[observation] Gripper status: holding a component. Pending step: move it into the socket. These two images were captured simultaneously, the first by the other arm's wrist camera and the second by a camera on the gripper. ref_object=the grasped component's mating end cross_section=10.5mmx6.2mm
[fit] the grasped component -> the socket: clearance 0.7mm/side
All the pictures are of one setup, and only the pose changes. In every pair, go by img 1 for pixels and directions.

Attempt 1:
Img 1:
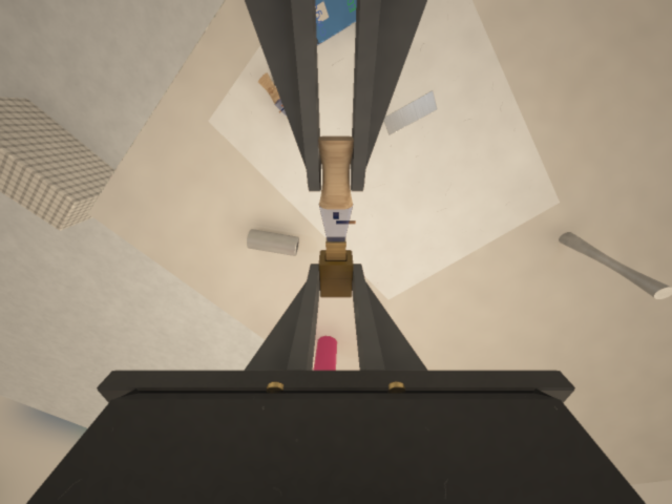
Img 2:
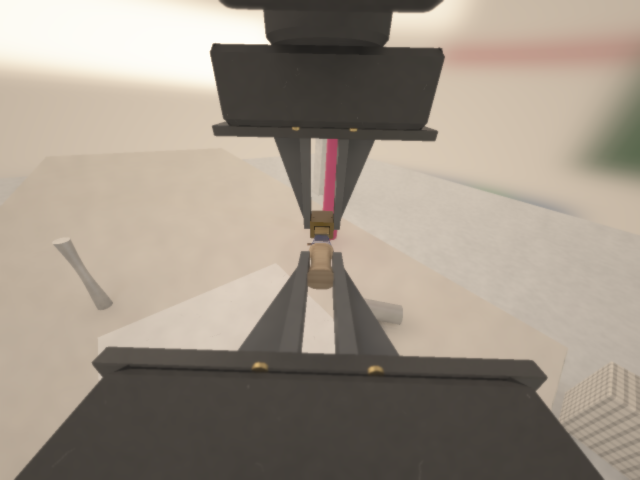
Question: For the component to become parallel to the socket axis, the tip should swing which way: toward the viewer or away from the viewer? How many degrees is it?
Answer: 0 degrees
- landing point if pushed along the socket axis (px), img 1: (335, 257)
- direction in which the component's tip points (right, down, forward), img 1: [0.00, 0.82, 0.57]

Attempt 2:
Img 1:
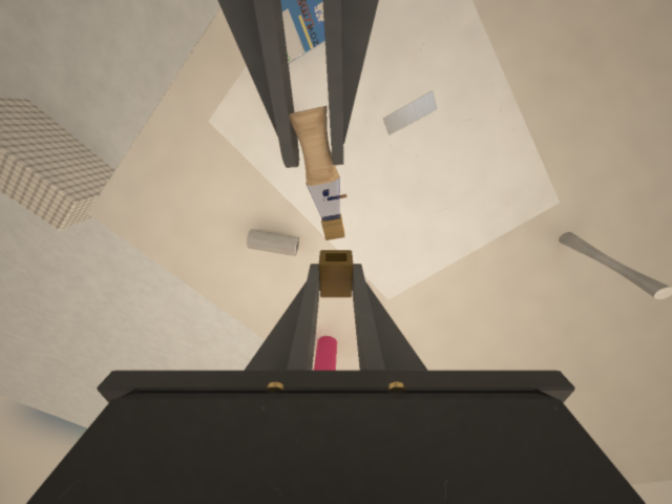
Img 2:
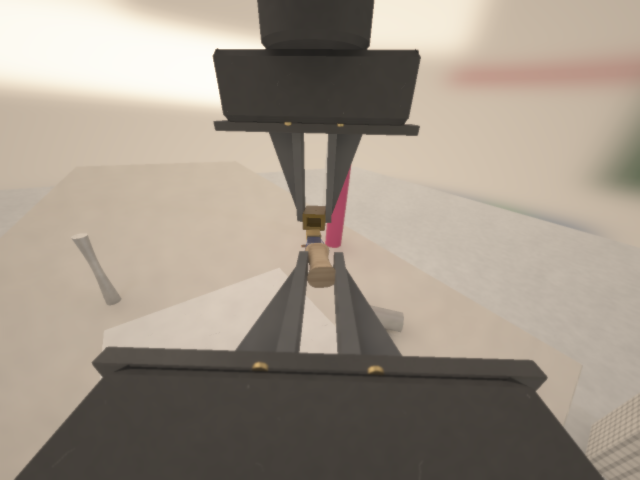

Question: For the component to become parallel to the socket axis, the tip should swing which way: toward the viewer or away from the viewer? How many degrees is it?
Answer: 0 degrees
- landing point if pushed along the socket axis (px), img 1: (335, 252)
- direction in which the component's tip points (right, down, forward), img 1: [0.19, 0.81, 0.56]

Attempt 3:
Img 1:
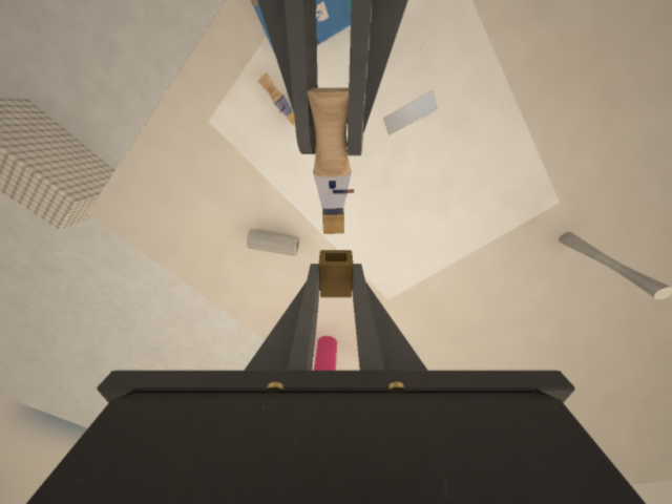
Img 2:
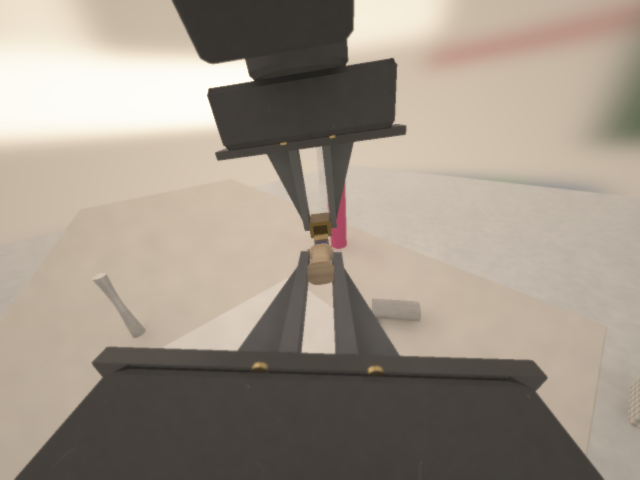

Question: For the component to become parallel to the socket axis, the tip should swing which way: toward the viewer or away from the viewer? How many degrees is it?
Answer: toward, 7 degrees
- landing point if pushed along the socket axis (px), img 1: (333, 256)
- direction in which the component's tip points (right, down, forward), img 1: [0.01, 0.75, 0.66]

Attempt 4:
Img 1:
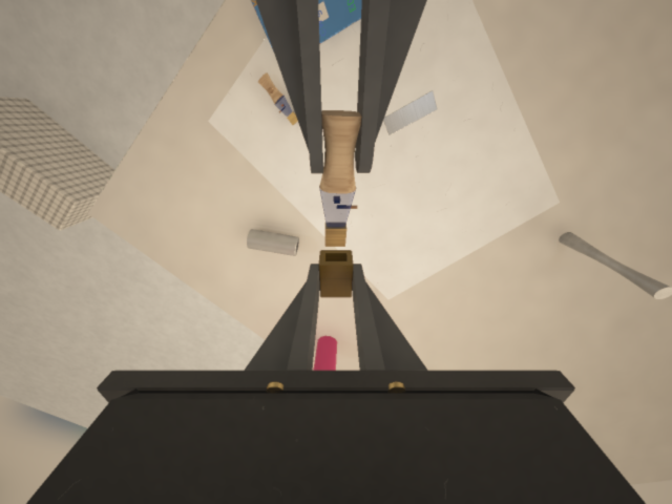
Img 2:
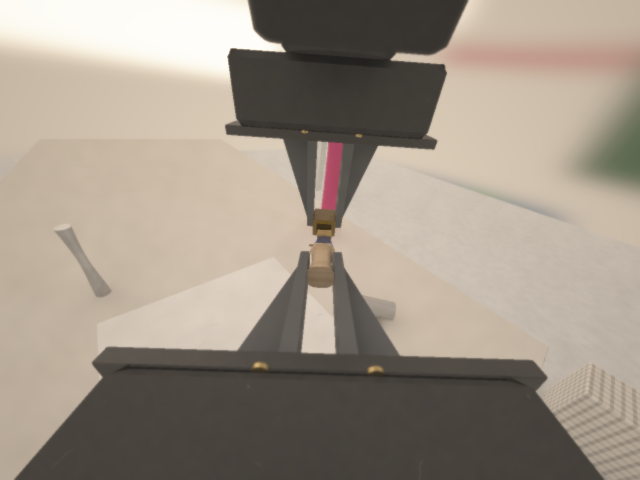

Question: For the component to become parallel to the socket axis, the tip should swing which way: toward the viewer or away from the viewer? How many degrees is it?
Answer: toward, 5 degrees
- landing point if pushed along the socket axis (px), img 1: (334, 257)
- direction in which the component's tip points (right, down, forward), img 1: [-0.04, 0.77, 0.63]

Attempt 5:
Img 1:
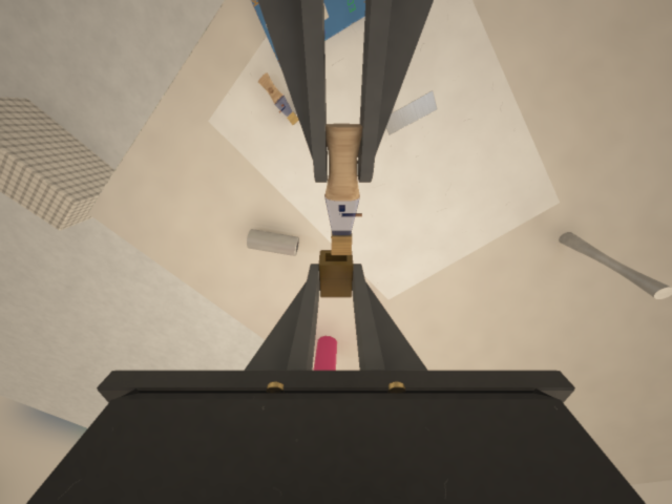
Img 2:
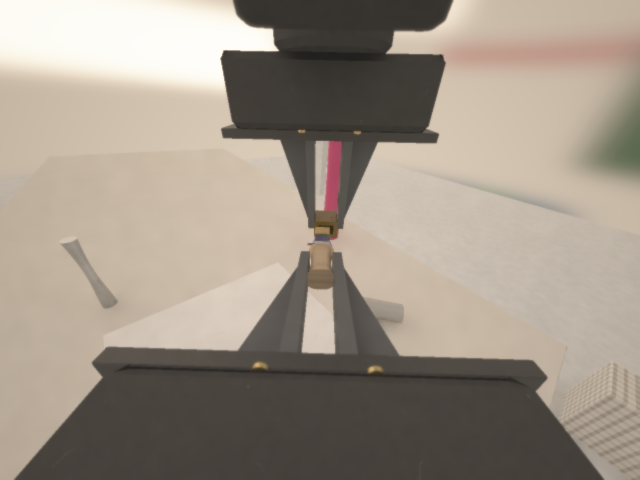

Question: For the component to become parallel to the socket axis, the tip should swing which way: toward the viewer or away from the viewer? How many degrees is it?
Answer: 0 degrees
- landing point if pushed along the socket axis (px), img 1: (341, 258)
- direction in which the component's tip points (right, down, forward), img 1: [0.00, 0.82, 0.57]

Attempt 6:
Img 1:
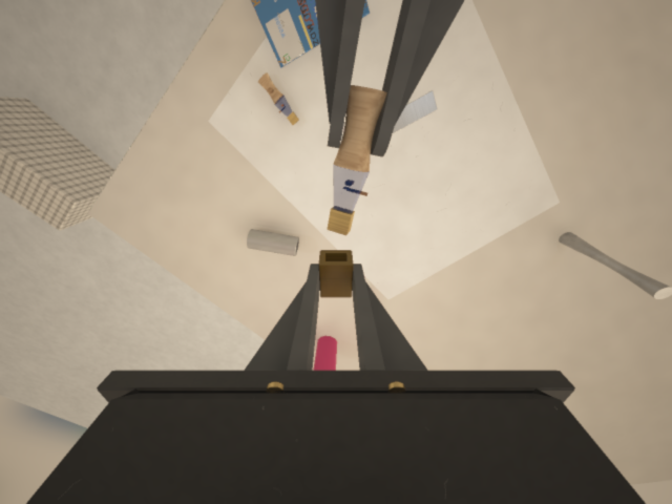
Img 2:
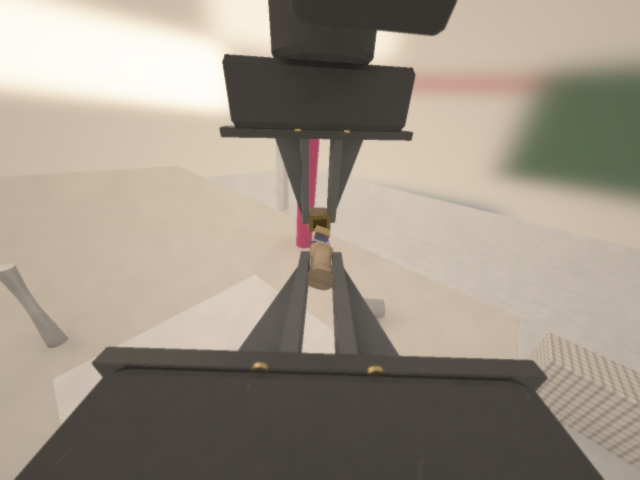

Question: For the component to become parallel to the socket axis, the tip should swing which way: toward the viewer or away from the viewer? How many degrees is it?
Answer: away, 4 degrees
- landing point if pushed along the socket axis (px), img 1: (338, 258)
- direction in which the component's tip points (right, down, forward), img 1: [-0.18, 0.85, 0.50]
